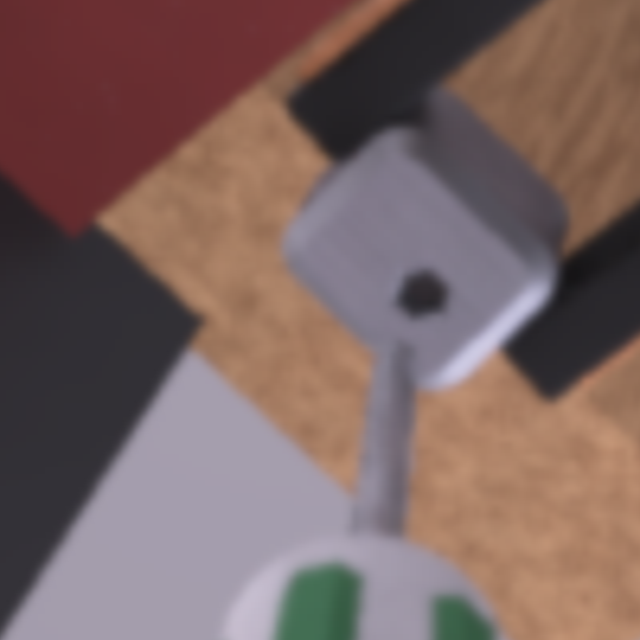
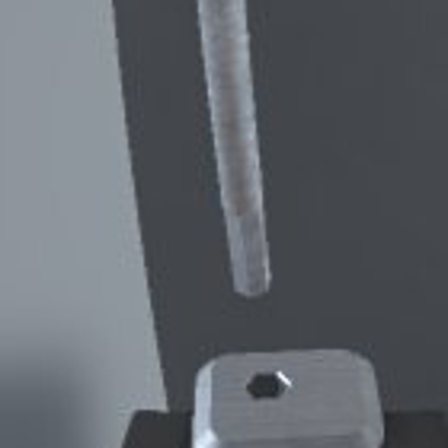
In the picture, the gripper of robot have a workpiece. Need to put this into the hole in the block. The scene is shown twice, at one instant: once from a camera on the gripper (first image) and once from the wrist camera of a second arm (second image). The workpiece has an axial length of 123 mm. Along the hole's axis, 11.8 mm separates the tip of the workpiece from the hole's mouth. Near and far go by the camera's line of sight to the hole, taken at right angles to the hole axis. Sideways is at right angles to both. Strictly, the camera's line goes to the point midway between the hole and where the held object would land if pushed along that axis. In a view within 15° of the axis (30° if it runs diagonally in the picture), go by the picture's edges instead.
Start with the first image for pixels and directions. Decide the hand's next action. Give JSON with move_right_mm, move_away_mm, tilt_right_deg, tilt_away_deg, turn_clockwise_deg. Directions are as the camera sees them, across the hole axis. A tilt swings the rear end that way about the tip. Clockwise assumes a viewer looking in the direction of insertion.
{"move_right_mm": -0.2, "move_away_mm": -1.3, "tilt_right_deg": -5, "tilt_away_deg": 6, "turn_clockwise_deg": 20}
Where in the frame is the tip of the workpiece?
(396, 358)
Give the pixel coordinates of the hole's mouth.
(421, 294)
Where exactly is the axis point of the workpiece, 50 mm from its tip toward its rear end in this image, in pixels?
(373, 579)
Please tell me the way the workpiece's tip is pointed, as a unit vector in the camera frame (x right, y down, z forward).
[0.04, -0.18, 0.98]
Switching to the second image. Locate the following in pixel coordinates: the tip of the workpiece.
(253, 285)
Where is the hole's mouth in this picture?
(266, 385)
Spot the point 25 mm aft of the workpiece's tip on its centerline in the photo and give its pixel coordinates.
(226, 55)
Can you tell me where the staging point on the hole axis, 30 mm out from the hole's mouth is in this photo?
(250, 118)
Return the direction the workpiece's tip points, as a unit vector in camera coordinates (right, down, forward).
[0.02, 0.83, 0.56]
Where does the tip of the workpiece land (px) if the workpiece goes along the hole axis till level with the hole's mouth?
(259, 377)
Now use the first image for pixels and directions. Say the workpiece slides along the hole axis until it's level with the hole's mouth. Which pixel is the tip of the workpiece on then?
(417, 310)
